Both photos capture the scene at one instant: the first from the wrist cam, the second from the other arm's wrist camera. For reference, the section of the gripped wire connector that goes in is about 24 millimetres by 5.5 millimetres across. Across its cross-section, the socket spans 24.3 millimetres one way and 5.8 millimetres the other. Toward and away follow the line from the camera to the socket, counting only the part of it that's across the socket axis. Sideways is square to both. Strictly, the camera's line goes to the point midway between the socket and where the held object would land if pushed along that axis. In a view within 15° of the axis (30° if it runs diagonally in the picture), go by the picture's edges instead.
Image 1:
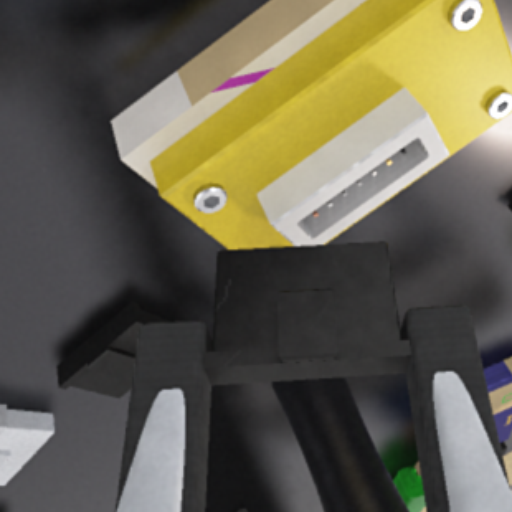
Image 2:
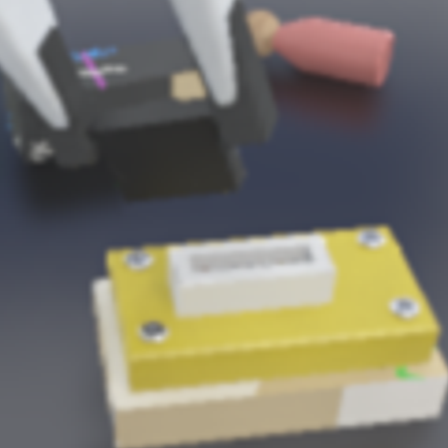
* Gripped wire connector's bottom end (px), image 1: (303, 254)
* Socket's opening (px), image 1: (363, 189)
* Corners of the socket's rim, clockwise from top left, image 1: (295, 223), (418, 136), (430, 156), (312, 240)
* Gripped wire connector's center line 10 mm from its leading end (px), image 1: (306, 318)
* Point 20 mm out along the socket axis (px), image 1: (422, 278)
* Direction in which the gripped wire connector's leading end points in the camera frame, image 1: [-0.07, -0.80, 0.60]
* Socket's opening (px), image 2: (251, 258)
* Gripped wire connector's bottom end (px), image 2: (184, 189)
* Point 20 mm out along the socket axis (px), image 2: (259, 167)
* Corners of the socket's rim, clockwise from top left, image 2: (187, 255), (308, 244), (316, 262), (192, 273)
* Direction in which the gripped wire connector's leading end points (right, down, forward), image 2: [0.35, 0.60, 0.72]
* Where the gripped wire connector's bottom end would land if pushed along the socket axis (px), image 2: (183, 237)
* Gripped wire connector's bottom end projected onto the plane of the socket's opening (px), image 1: (278, 205)

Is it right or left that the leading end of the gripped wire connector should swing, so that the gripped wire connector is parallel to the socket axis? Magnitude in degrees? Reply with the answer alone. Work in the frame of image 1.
20° left

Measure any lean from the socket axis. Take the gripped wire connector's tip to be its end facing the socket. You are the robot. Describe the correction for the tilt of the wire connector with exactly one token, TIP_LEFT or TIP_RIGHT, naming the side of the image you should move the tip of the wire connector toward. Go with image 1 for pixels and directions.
TIP_LEFT

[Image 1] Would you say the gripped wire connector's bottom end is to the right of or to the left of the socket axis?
Left

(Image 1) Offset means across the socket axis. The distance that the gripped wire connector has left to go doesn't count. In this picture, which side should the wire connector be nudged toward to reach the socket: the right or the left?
It should be nudged toward the right.

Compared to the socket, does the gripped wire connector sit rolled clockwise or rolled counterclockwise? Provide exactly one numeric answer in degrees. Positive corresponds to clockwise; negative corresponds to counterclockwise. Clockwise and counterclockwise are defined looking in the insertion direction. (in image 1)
27

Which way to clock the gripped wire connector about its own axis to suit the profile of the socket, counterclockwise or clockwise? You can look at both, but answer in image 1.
Counterclockwise

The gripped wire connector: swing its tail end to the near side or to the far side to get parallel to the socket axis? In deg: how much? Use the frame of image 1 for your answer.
2° to the near side

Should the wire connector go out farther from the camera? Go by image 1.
Yes

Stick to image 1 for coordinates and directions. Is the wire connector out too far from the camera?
No

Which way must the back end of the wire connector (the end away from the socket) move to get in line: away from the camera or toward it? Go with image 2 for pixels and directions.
Away from the camera
